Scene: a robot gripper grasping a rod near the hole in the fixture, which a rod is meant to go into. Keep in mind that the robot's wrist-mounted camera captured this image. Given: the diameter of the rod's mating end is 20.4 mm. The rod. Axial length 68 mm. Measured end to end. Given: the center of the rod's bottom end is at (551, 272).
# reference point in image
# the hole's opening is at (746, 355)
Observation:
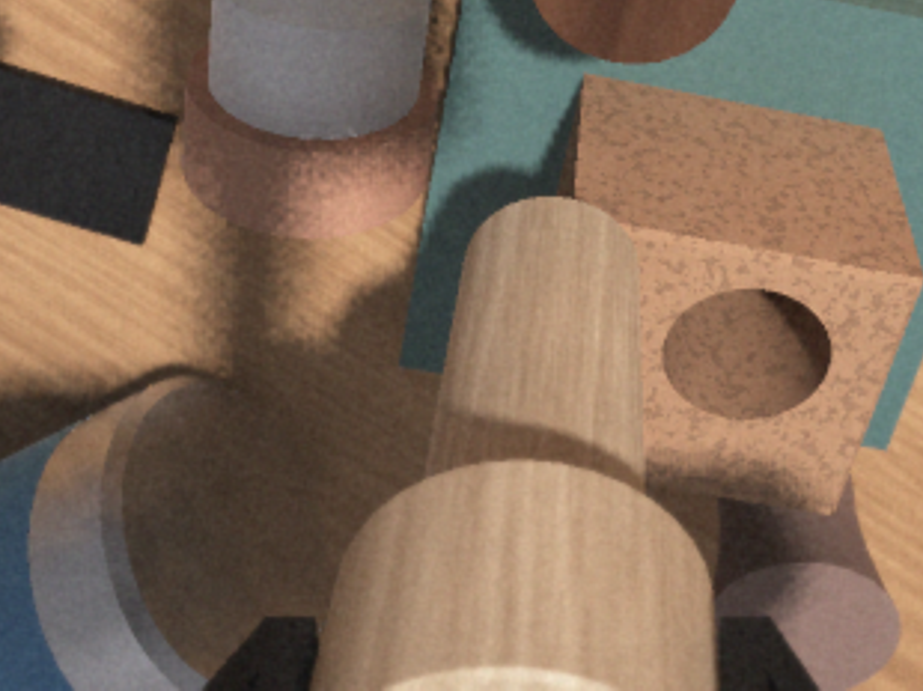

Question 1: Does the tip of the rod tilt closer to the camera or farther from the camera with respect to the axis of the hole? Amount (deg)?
4 deg farther
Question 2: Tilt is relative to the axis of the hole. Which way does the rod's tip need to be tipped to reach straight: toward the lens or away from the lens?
Toward the lens, by 4°.
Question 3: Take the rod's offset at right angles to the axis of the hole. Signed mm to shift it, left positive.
-23.2 mm
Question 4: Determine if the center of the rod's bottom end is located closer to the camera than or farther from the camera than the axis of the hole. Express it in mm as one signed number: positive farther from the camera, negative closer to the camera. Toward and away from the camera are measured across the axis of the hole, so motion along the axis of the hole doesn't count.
-16.1
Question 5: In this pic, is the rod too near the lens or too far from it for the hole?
Too near
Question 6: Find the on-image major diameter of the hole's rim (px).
169
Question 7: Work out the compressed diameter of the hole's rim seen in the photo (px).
130
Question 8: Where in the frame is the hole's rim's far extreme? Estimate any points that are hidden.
(744, 419)
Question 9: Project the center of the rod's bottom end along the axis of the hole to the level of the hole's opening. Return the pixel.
(553, 250)
